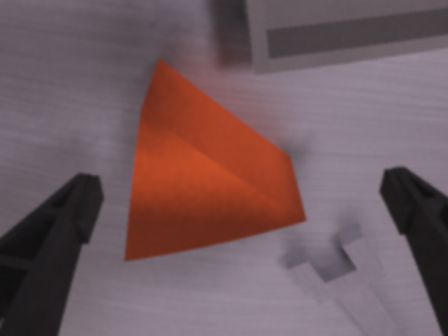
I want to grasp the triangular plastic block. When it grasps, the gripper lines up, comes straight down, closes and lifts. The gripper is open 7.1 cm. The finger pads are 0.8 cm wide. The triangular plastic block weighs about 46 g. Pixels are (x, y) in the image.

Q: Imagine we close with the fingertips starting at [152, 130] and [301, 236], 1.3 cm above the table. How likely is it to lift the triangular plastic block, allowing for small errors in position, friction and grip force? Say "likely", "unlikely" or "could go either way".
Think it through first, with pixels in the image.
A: Way in: a finger hits the triangular plastic block at [133, 176].
Answer: unlikely
